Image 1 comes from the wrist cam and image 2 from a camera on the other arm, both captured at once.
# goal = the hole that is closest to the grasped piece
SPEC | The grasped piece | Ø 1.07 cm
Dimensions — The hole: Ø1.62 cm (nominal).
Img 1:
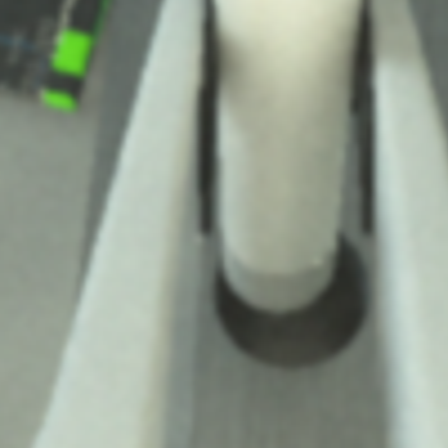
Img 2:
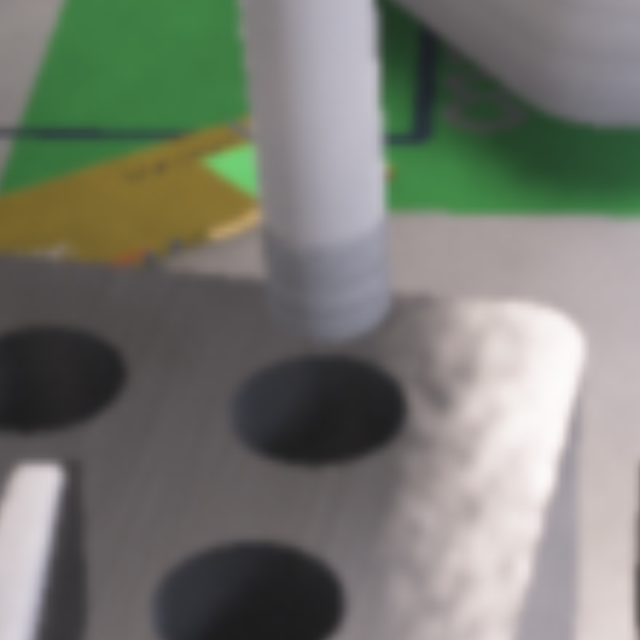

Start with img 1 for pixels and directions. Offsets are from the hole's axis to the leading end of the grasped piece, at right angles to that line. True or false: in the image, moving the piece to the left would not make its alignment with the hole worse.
False
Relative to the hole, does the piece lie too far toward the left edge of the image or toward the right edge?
It lies too far toward the left edge.
